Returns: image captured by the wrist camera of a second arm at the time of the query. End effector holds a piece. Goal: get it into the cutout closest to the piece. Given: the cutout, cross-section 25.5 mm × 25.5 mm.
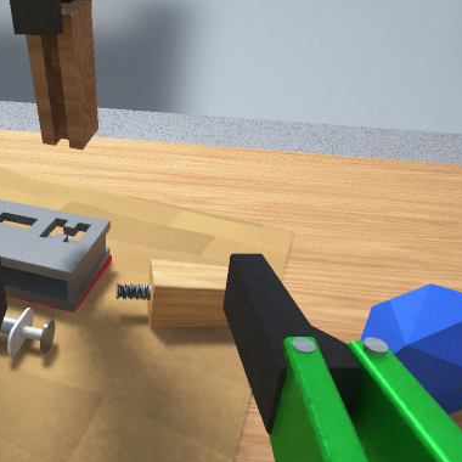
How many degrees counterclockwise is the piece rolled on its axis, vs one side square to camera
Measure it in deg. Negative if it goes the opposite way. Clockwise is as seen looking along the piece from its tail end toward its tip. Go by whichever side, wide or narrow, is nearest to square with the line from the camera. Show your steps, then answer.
Across its tip, its midline runs from (52, 133) to (90, 139)
Square to the camera, that would run from (51, 138) to (91, 134)
So it's rolled about 26° clockwise
Answer: -26
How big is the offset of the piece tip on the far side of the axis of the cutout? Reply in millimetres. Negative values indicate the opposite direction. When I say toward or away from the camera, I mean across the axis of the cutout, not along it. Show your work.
Tip at (71, 136), cutout at (65, 230)
Gap along the axis ≈ 62.8 mm
Pushed straight in, it lands at (74, 229)
Its miss has a component of 0.2 px farther from the camera
Scale that way ≈ 0.79 px/mm
Offset = 0.2 / 0.79 = 0.3 mm
Answer: 0.3
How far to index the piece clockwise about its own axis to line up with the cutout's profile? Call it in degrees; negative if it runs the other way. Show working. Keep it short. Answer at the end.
Across its tip, its midline runs from (52, 133) to (90, 139)
Matched to the cutout, that would run from (52, 133) to (90, 139)
So it's rolled about 0°
Answer: 0
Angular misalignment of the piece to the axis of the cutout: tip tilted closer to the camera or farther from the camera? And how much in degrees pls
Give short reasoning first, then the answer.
If it were straight, the piece would be seen about 71° from end-on
It's seen about 61° from end-on
Its tail end leans 71 - 61 = 10° closer to the camera, so its tip points farther from the camera
Answer: Farther, 10°
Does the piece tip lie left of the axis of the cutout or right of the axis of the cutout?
Right
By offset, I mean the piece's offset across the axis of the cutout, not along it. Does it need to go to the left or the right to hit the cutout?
left
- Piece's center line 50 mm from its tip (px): (61, 48)
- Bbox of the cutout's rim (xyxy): [39, 218, 90, 243]
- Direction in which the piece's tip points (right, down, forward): [0.03, 0.73, 0.68]
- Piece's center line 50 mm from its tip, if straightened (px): (68, 43)
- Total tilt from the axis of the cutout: 11°
